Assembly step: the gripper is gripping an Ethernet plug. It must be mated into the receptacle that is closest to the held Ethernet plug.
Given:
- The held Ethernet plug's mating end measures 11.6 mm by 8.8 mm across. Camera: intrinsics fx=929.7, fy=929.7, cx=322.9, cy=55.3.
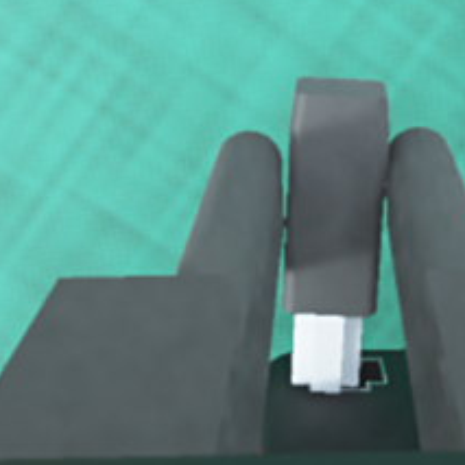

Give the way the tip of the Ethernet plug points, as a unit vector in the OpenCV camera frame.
[-0.05, 0.97, 0.22]

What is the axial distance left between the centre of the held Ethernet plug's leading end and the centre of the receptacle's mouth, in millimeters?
0.4

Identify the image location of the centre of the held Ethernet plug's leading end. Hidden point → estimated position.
[325, 375]

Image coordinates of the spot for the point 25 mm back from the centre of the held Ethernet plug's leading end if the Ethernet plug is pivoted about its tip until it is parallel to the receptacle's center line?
[326, 248]

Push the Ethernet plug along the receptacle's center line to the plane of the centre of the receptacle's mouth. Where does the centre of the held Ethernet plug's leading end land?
[325, 377]

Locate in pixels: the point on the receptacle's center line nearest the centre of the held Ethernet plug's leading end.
[349, 369]

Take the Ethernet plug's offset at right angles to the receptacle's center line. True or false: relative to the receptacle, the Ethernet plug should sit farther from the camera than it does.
True

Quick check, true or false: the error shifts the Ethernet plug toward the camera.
True

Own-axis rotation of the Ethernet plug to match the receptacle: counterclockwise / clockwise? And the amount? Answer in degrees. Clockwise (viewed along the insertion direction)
3° counterclockwise

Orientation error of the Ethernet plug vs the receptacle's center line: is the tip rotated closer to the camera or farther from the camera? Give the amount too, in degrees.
0°

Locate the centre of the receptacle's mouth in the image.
[349, 371]
